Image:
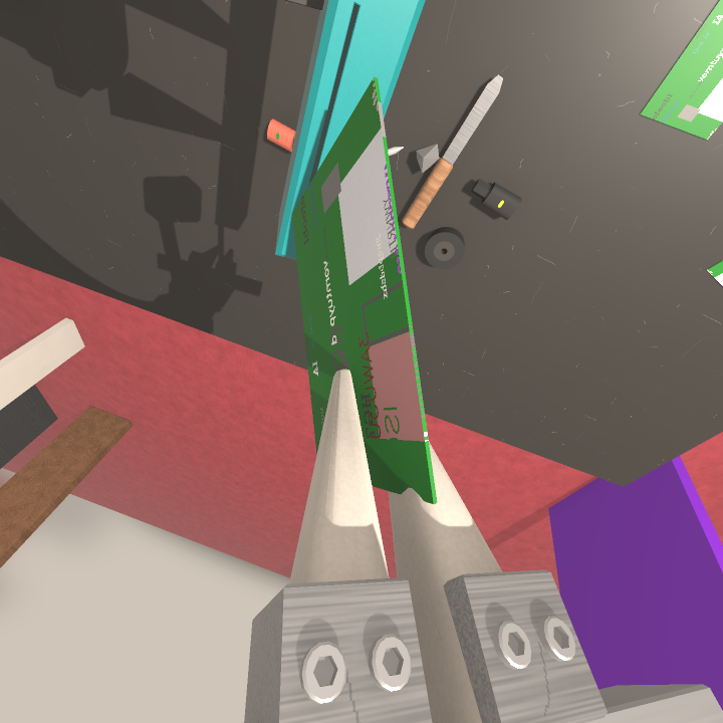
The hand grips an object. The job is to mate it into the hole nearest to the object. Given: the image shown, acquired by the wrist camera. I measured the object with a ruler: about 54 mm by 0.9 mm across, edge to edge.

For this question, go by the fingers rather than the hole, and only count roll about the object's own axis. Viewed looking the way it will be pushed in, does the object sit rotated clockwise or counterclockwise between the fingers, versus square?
clockwise

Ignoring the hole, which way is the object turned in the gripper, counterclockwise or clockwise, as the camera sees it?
It's turned clockwise in the gripper.

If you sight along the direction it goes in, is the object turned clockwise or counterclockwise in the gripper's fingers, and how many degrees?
Clockwise, 9 degrees

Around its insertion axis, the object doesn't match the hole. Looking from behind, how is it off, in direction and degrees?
Clockwise by 5°

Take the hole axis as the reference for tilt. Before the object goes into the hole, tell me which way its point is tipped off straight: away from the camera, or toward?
Toward

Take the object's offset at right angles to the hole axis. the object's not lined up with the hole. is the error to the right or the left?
to the left

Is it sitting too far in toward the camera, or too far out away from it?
Too far out away from it

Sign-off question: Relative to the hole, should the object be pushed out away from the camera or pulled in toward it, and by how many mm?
In toward the camera, 4 mm
